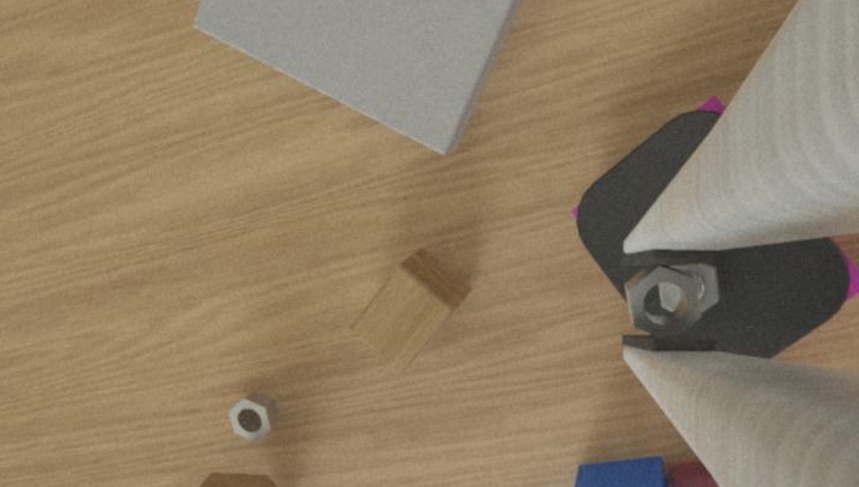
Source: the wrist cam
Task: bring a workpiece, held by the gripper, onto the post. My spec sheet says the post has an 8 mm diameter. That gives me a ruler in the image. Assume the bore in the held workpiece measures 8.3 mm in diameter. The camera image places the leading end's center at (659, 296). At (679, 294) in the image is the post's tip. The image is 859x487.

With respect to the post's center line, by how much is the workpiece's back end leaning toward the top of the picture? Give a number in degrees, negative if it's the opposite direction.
-6.0
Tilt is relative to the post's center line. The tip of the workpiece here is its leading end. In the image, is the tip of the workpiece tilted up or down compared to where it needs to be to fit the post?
up
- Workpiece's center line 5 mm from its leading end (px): (663, 301)
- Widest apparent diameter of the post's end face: 37 px
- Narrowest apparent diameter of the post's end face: 36 px
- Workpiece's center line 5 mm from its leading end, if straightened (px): (655, 298)
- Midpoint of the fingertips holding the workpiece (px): (650, 300)
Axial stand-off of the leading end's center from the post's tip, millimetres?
Unclear when looking along the axis: roughly 0 to 17 mm. A look from the side would settle it.
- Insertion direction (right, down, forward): [0.34, -0.07, 0.94]
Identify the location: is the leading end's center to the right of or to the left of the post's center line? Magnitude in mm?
Left, 2.6 mm
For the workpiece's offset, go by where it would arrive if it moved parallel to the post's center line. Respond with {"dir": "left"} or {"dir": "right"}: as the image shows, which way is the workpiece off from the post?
{"dir": "left"}
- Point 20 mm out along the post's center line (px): (666, 305)
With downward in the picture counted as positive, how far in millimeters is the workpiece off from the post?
-0.8 mm
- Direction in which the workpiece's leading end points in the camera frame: [0.05, -0.18, 0.98]
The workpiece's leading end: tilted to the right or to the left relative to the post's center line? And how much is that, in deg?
Left, 17.2°
